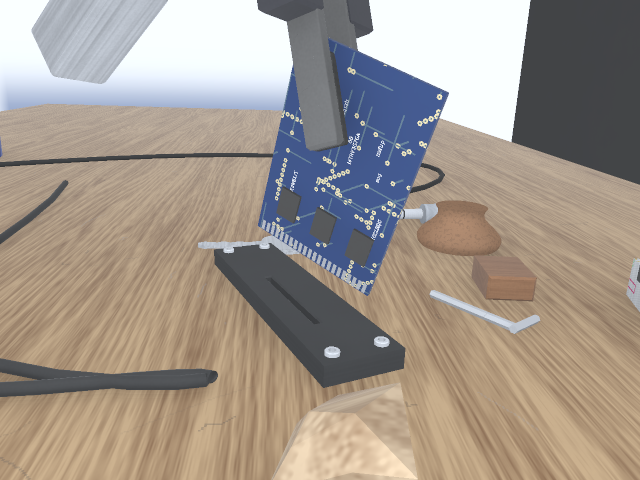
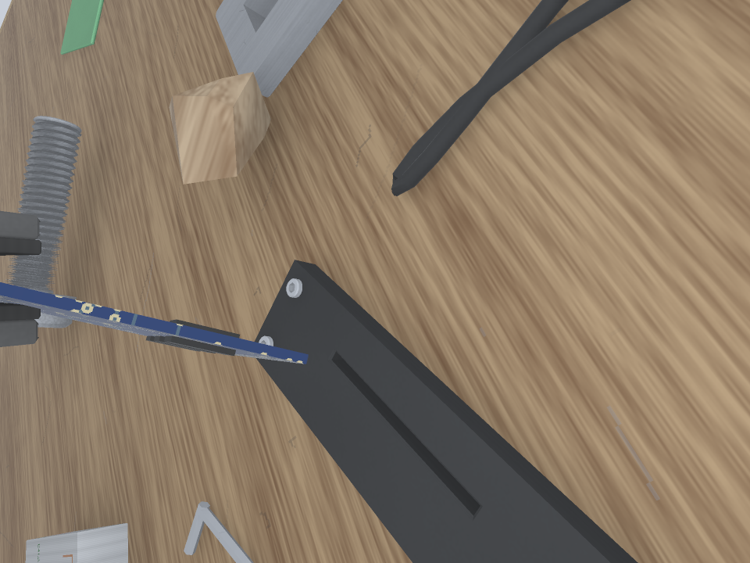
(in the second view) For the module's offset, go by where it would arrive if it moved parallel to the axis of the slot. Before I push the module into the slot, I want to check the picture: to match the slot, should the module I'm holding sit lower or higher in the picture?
lower

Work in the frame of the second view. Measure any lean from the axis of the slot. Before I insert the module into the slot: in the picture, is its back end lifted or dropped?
Lifted

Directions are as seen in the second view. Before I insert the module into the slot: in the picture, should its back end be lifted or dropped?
Dropped

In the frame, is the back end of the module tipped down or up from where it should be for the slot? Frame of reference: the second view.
up

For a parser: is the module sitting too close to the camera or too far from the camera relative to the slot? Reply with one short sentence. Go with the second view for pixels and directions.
It is too far from the camera.

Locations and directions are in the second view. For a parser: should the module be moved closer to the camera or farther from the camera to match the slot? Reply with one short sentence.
It should be moved closer to the camera.

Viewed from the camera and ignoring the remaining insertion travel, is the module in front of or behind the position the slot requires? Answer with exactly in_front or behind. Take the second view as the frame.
behind

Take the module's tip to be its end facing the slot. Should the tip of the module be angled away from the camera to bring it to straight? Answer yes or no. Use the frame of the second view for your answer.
yes
